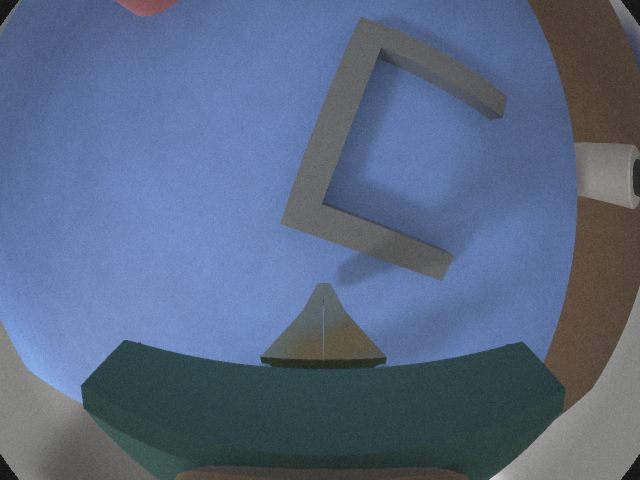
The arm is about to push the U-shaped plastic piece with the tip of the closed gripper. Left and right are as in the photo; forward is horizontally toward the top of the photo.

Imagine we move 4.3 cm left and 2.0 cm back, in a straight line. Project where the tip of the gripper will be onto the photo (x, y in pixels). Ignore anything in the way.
(262, 314)

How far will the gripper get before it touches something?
All the way

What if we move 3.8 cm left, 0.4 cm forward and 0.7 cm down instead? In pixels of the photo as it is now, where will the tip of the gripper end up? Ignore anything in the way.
(267, 280)

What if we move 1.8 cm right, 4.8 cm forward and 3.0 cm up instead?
(362, 231)
